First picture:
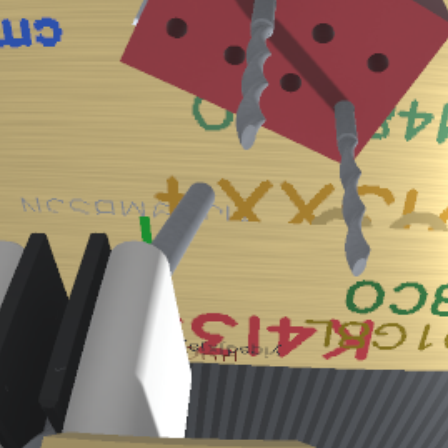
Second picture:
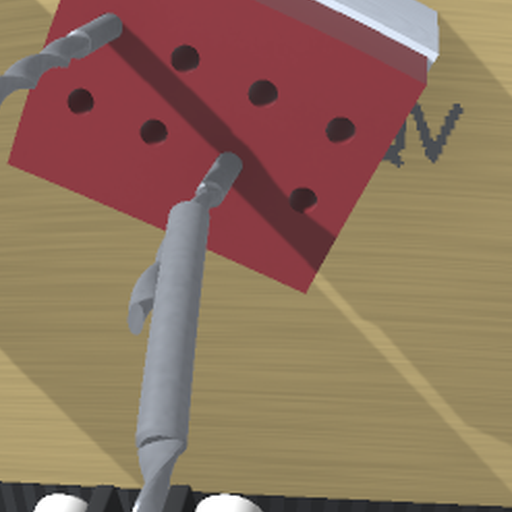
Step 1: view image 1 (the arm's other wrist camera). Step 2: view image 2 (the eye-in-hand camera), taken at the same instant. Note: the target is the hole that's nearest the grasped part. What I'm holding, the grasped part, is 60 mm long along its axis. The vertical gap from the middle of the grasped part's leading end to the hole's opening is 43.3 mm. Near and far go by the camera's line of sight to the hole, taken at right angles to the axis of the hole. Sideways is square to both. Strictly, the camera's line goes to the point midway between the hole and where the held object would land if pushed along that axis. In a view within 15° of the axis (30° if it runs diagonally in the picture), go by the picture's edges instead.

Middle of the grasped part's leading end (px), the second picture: (189, 214)

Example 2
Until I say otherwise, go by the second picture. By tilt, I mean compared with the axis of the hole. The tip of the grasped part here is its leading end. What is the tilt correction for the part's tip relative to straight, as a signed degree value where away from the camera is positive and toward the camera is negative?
+9°

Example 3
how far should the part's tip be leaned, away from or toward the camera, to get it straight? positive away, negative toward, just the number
+9°

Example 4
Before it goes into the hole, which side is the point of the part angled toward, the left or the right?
It's angled toward the left.
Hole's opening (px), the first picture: (234, 55)
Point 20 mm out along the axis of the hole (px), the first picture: (224, 108)
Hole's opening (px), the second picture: (262, 93)
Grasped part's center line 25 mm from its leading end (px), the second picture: (162, 427)
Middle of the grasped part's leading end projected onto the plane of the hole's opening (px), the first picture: (229, 53)
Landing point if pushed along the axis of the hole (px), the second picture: (269, 95)
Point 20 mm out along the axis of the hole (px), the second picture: (232, 136)
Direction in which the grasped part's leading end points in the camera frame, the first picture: [0.11, -0.44, 0.89]
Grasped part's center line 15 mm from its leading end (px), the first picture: (171, 242)
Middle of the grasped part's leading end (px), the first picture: (202, 194)
